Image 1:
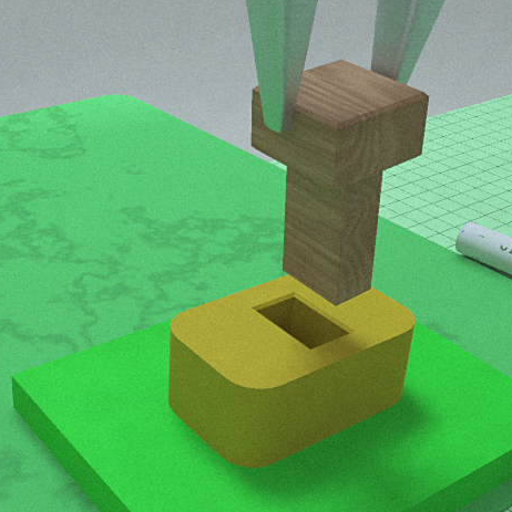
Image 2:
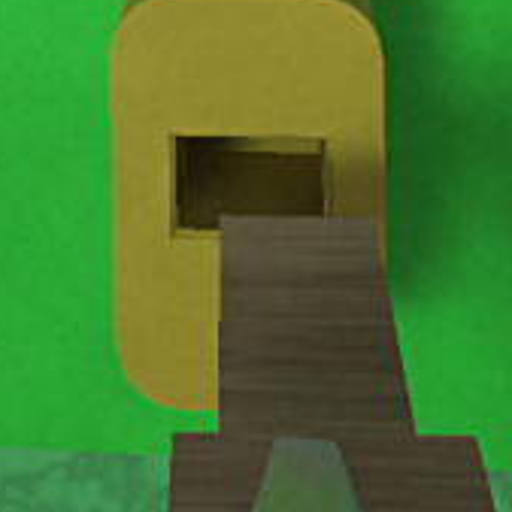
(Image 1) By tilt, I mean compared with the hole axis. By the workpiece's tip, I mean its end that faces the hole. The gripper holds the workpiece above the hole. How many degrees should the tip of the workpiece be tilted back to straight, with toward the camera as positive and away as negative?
+5°

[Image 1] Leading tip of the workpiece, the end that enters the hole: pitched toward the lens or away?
Away

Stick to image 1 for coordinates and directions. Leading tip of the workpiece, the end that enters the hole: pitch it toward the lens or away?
Toward the lens

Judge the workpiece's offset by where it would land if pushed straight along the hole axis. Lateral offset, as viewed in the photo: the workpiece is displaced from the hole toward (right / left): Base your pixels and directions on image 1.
Right

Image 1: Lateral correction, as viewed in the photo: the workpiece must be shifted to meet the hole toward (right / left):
Left

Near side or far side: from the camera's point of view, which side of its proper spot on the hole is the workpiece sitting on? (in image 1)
Near side

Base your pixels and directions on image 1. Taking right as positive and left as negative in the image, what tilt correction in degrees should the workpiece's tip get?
-2°
